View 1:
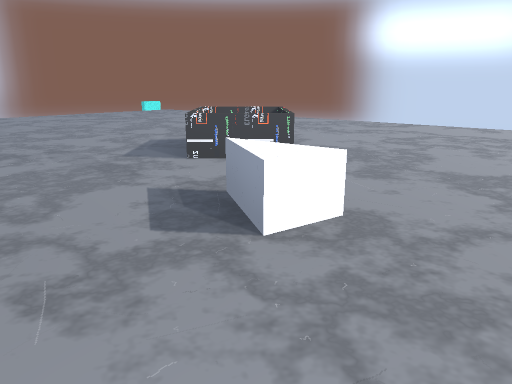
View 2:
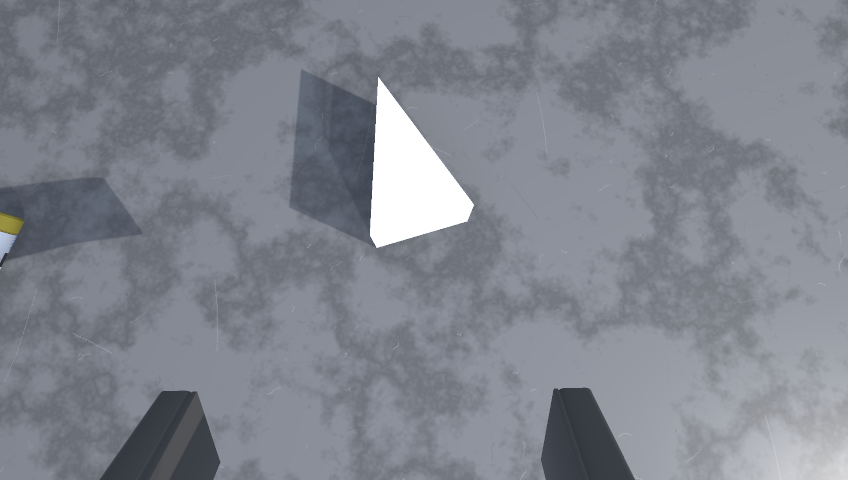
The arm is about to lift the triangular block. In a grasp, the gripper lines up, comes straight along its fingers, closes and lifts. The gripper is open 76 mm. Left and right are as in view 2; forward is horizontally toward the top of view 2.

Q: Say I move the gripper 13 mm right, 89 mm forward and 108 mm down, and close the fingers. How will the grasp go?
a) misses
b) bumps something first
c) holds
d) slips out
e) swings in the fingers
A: c

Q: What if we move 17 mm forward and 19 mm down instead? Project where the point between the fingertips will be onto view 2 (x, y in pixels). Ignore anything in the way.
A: (385, 345)

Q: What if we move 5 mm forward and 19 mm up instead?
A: (370, 417)
